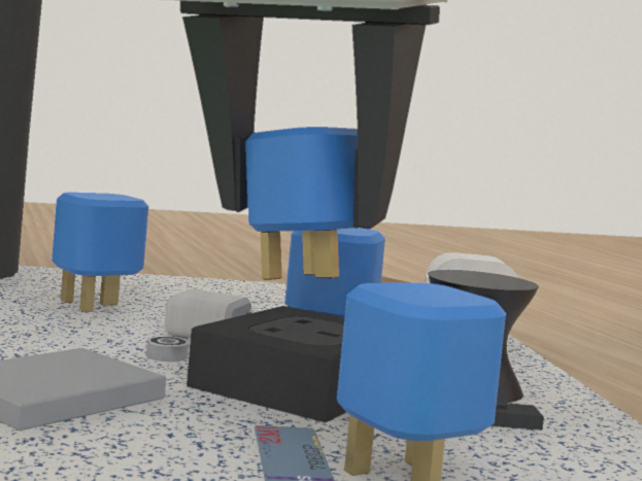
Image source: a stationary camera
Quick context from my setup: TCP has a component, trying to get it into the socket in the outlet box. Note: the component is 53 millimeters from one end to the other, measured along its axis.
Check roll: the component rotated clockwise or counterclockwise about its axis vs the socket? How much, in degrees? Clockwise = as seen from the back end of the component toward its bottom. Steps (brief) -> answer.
Across its bottom, its midline runs from [289, 276] to [335, 278]
Matched to the socket, that would run from [284, 277] to [339, 277]
So it's rolled about 14° clockwise
So: clockwise, 14°
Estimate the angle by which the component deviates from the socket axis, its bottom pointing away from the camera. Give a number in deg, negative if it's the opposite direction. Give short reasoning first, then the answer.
If it were straight, the component would be seen about 81° from end-on
It's seen about 86° from end-on
Its back end leans 86 - 81 = 5° away from the camera, so its bottom points toward the camera
So: -5
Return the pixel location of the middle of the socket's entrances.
[310, 330]
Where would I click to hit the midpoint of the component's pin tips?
[311, 277]
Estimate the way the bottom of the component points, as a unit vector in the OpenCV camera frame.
[0.04, 1.00, -0.03]
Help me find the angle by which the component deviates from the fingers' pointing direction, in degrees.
15°
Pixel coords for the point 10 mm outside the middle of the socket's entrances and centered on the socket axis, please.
[313, 303]
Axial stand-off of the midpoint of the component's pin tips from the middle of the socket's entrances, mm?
20.1 mm
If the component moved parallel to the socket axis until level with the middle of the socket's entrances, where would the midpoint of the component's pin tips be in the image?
[306, 331]
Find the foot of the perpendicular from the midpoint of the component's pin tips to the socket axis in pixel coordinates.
[315, 276]
